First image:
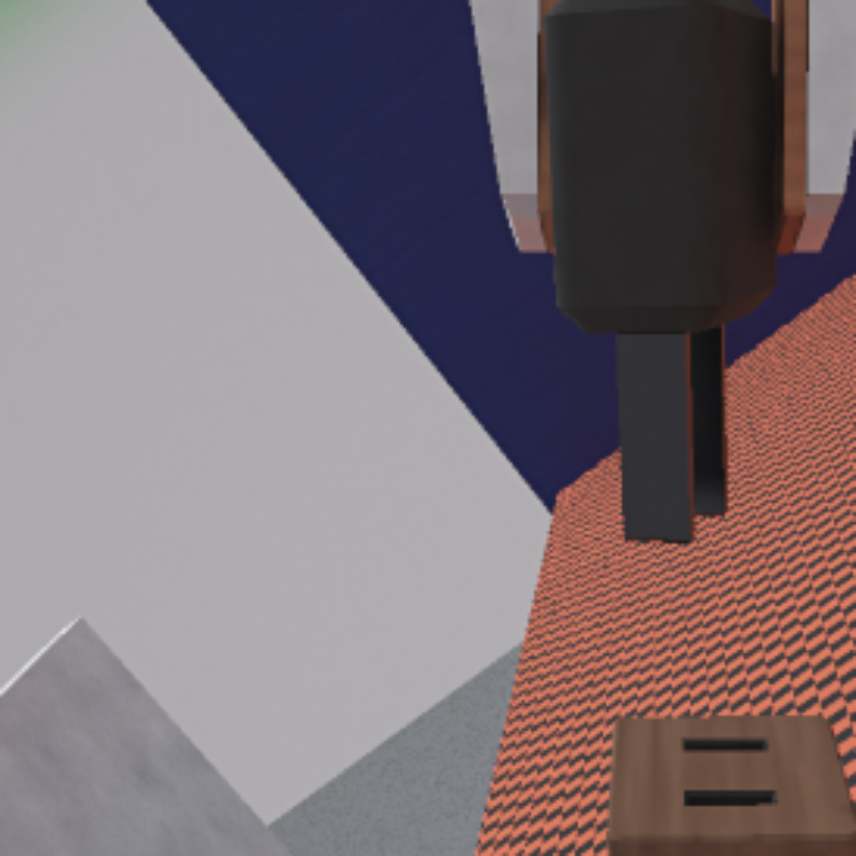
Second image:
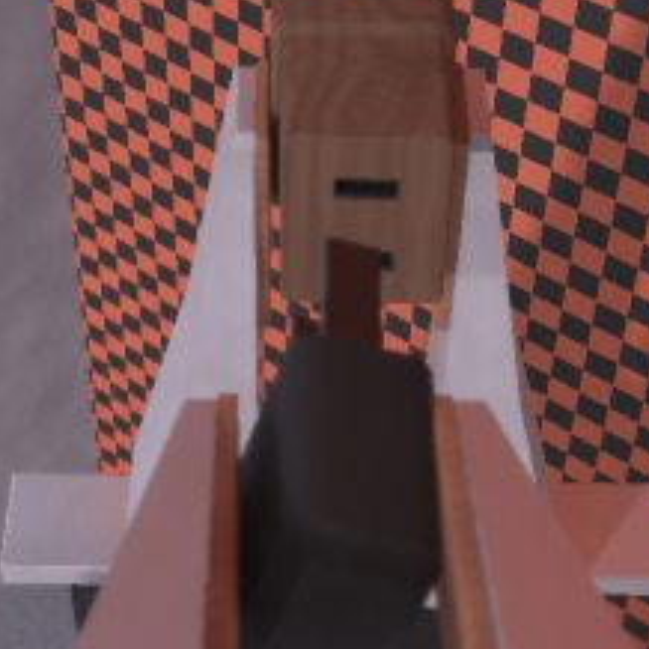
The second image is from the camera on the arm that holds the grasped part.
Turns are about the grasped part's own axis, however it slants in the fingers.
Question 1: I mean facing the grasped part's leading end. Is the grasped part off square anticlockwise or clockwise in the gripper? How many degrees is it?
anticlockwise, 16°
